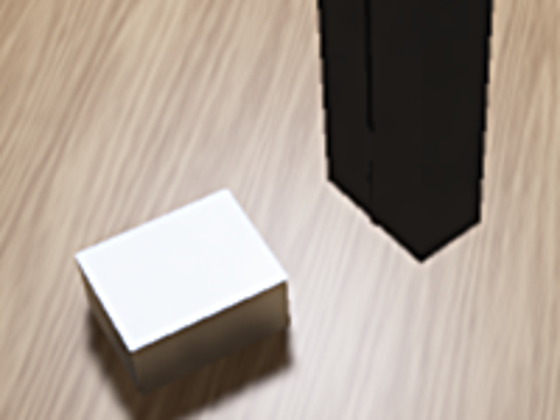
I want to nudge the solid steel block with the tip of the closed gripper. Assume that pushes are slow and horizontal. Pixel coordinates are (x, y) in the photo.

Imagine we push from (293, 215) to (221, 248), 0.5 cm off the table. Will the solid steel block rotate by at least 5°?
Yes

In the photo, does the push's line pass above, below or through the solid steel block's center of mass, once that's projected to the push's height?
Above it

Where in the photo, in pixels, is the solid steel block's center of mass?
(185, 290)
